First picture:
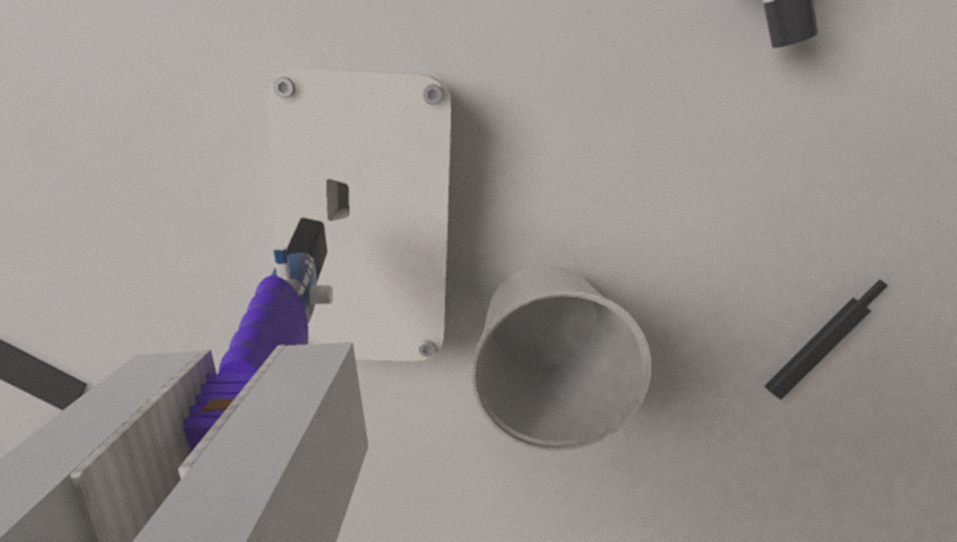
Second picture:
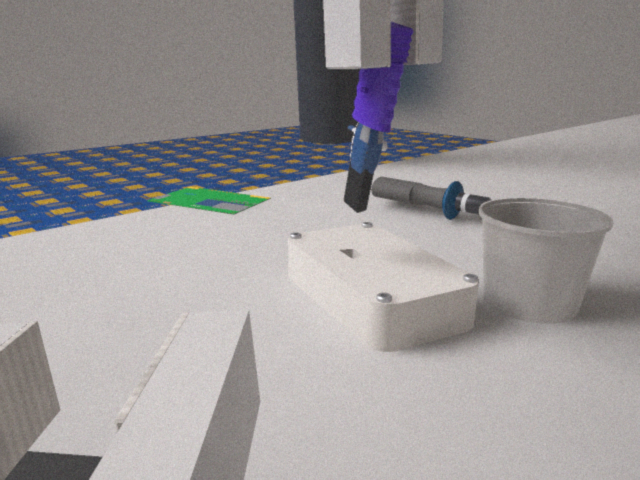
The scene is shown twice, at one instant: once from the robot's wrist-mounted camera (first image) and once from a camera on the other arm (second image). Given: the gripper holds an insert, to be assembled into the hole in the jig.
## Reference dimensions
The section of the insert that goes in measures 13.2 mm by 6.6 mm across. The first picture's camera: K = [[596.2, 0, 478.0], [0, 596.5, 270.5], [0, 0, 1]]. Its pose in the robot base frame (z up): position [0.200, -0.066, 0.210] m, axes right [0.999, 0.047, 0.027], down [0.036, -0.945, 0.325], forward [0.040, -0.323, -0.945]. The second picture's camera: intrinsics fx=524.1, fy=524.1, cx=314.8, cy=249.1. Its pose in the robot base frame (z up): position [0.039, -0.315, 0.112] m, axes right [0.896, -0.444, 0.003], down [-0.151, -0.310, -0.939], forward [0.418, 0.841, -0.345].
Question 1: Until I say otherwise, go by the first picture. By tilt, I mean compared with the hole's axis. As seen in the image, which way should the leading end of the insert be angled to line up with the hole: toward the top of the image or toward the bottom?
bottom

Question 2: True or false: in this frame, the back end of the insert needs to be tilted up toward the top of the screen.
True

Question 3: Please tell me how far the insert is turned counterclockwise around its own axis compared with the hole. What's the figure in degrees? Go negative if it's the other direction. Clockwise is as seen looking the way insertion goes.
2

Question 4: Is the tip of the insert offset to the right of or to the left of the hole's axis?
left

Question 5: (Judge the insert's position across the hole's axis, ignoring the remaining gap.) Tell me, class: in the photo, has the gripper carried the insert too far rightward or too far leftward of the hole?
It has carried it too far leftward.

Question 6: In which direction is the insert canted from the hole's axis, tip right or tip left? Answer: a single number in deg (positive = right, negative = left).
-1

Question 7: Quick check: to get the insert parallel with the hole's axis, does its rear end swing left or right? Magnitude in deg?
left, 1 deg

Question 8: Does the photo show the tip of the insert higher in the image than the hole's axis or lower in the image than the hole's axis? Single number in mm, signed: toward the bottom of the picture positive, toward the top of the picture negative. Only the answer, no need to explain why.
5.0

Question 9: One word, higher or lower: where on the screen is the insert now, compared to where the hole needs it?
lower

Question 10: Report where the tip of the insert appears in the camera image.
(314, 237)

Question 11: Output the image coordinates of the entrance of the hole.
(338, 200)

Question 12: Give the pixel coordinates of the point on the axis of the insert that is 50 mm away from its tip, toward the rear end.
(270, 350)

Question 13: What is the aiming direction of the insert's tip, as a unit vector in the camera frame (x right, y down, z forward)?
[-0.05, -0.53, 0.85]

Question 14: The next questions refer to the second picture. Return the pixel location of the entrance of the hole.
(351, 253)

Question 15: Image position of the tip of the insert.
(355, 206)

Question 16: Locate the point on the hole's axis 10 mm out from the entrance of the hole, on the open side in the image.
(352, 233)

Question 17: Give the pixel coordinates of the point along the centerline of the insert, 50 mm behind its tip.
(375, 98)

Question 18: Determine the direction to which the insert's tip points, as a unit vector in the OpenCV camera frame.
[-0.13, 0.85, 0.51]

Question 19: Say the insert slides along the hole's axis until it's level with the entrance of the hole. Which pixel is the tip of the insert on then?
(354, 257)

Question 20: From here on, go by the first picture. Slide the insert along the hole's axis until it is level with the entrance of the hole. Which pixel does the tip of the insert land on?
(333, 215)

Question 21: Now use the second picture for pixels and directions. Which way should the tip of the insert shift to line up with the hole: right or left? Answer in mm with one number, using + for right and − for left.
-1.1

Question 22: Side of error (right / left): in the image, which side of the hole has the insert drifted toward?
Right
